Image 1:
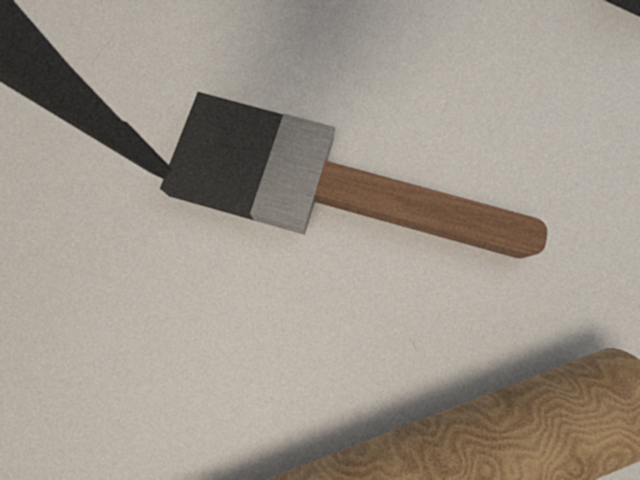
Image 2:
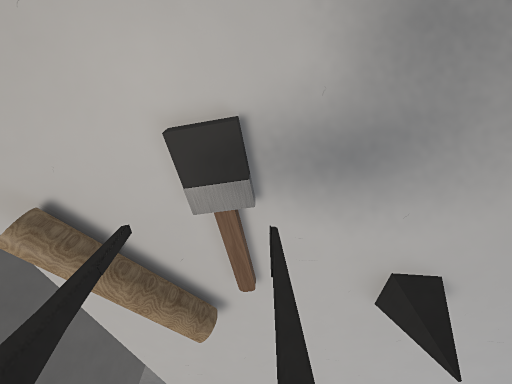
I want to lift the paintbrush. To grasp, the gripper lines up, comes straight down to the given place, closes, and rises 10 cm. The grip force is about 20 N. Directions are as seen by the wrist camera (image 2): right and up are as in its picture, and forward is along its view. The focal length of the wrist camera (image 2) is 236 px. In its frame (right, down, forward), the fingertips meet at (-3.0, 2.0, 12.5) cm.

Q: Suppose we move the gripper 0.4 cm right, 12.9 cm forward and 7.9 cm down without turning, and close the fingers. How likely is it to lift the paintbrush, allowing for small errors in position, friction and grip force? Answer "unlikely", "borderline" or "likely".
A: likely
